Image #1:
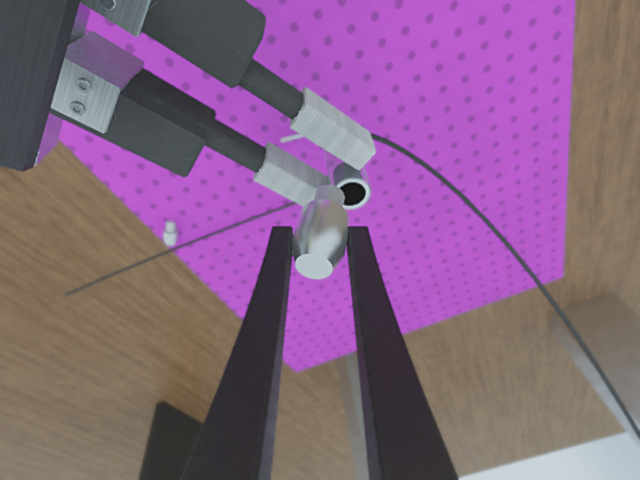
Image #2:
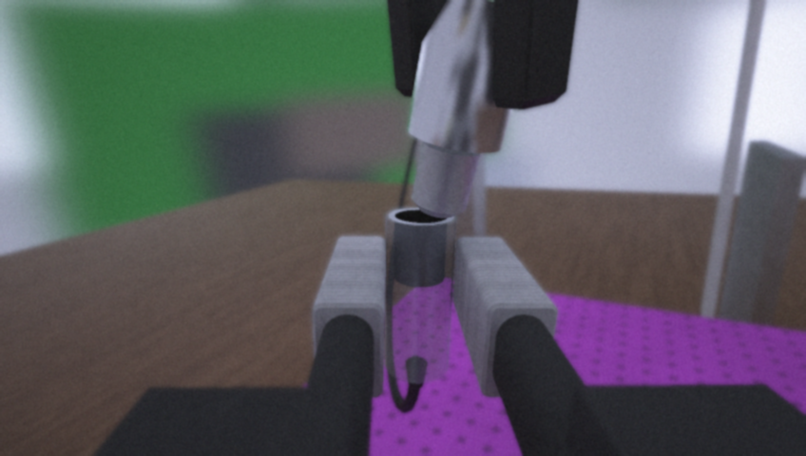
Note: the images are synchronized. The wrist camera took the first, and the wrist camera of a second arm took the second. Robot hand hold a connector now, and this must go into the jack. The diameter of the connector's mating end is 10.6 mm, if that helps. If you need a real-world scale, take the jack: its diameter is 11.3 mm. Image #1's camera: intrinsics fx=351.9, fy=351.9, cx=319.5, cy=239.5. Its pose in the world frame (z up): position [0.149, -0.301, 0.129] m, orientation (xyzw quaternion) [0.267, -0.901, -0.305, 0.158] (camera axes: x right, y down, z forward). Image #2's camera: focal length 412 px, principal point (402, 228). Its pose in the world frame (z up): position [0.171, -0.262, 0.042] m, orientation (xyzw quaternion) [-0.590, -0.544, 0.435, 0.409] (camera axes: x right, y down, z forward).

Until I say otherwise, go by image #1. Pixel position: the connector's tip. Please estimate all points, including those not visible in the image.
(330, 194)

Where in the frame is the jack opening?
(351, 194)

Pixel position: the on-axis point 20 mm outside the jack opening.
(359, 229)

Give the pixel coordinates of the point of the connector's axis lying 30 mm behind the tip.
(316, 254)

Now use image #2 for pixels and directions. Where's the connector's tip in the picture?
(437, 209)

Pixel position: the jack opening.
(421, 216)

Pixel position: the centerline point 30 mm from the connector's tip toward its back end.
(476, 38)

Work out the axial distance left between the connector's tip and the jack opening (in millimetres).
3.7 mm

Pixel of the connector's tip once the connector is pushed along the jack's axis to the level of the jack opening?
(436, 227)

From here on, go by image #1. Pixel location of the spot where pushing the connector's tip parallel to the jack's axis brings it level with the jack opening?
(329, 188)

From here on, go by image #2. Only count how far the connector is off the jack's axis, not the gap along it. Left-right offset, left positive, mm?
-3.2 mm

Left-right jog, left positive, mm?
3.2 mm

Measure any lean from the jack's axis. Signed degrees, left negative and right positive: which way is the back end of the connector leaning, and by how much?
+10°

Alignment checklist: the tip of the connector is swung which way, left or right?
left

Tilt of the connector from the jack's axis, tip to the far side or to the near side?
Far side

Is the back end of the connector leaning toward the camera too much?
Yes

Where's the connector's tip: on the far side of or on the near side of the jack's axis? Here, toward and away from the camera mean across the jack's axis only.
Near side

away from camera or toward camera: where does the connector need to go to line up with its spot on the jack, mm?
away from camera, 8.3 mm

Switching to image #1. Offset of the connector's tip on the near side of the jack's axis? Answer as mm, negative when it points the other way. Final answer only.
4.7

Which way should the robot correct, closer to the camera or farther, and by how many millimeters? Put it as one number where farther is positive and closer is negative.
+4.7 mm

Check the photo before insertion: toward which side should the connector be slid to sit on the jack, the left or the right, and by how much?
The right, 7.6 mm
